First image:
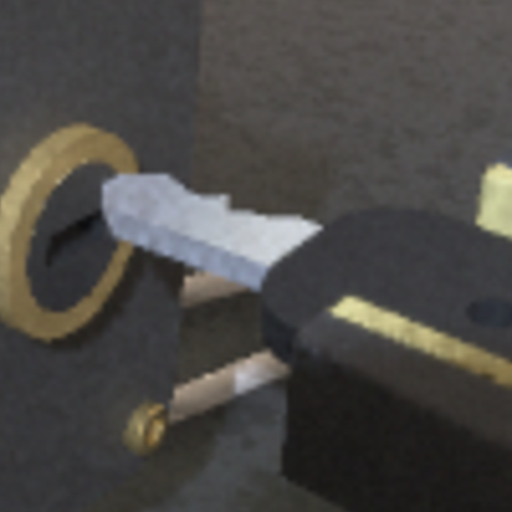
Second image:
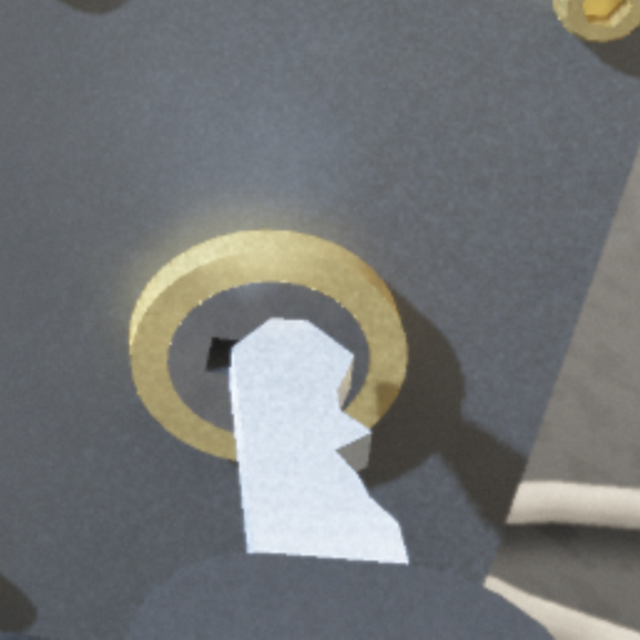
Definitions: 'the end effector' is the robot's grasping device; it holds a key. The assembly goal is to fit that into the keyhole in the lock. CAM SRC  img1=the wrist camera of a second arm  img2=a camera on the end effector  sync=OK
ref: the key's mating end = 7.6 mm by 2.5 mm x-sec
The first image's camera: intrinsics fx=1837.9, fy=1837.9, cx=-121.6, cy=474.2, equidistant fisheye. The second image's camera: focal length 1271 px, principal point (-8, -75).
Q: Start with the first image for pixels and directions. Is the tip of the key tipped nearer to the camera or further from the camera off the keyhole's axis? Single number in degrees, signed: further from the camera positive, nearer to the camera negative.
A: 2
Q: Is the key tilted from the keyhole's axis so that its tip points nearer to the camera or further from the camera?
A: Further
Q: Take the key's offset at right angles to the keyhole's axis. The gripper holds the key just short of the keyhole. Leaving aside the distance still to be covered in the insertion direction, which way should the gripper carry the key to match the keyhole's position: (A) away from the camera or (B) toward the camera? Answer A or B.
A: A
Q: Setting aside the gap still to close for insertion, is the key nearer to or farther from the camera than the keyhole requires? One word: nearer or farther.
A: nearer
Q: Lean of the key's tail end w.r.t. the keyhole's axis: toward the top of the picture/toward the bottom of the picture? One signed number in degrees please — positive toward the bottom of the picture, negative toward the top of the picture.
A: -1
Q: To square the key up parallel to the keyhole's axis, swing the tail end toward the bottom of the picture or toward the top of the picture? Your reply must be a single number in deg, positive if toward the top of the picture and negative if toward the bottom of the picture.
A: -1
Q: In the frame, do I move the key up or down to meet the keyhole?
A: down
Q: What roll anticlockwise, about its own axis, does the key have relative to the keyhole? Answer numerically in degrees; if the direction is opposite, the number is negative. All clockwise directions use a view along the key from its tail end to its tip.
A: 6
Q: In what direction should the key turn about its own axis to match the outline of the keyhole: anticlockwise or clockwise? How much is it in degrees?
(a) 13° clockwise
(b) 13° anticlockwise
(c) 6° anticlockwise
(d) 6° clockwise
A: d
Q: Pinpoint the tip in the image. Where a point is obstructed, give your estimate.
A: (111, 193)
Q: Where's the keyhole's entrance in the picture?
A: (76, 237)
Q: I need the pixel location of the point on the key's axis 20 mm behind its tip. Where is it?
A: (314, 266)
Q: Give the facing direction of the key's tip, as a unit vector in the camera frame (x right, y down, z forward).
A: [-0.70, -0.37, 0.61]
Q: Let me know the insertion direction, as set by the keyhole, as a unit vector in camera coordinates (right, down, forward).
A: [-0.73, -0.38, 0.57]
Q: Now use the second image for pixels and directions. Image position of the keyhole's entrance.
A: (267, 361)
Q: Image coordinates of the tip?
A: (287, 335)
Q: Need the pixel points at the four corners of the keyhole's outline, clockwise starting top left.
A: (211, 336), (331, 351), (322, 385), (204, 371)
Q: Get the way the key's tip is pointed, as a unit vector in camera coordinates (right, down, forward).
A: [0.10, -0.36, 0.93]
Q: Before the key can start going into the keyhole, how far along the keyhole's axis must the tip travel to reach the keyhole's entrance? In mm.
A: 3.5 mm
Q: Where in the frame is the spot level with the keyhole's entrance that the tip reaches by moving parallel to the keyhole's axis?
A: (280, 298)
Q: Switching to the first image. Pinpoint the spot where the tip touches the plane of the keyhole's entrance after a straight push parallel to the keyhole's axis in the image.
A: (78, 180)
